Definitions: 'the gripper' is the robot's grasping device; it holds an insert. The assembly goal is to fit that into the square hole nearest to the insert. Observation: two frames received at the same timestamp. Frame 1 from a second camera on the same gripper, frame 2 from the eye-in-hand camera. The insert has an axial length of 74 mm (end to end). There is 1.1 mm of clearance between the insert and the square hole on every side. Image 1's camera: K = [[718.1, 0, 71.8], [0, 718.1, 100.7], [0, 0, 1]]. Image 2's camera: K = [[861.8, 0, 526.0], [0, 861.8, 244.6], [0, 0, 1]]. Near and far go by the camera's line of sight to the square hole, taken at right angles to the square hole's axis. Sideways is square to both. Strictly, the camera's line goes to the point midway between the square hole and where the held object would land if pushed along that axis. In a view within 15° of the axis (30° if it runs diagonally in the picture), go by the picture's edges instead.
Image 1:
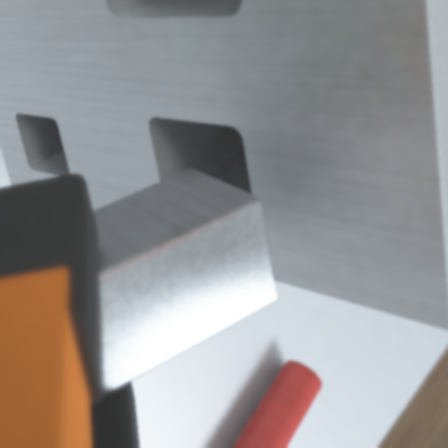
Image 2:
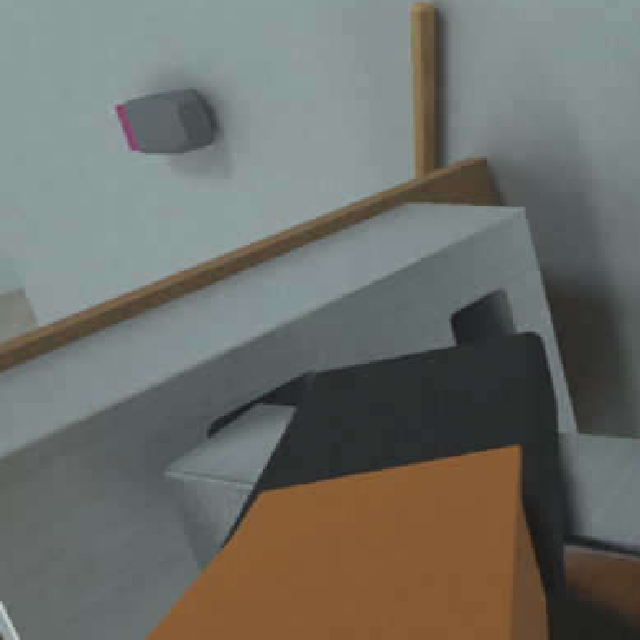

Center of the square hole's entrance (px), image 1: (200,173)
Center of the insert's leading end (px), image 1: (233,229)
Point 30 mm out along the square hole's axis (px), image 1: (60,278)
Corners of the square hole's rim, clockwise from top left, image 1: (146,115), (240,127), (259,235), (166,212)
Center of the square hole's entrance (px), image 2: (285,451)
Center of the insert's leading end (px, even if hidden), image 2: (231,489)
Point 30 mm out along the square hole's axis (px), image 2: (418,517)
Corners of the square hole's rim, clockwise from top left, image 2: (203,426), (321,364), (357,472), (247,542)
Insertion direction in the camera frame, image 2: [-0.68, -0.06, 0.73]
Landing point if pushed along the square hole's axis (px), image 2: (204,472)
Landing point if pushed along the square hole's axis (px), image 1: (264,203)

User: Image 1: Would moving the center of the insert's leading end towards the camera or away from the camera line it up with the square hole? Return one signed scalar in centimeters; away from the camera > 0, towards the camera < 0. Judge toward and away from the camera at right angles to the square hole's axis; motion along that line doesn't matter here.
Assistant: 0.6

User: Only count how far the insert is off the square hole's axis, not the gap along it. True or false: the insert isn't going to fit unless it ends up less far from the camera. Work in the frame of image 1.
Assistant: False

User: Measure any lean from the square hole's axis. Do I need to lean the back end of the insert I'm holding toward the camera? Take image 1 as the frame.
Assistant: Yes.

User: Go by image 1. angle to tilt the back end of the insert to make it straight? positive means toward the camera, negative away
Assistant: +13°

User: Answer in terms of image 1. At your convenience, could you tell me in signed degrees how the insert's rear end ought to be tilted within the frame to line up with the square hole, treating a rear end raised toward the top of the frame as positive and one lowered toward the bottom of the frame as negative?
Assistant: -12°

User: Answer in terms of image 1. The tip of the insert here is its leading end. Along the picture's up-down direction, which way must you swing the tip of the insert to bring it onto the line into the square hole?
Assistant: Upward

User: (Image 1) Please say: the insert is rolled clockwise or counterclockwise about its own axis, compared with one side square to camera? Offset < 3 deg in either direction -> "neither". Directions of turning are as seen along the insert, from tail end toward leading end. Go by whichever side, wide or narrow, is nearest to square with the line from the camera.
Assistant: Clockwise
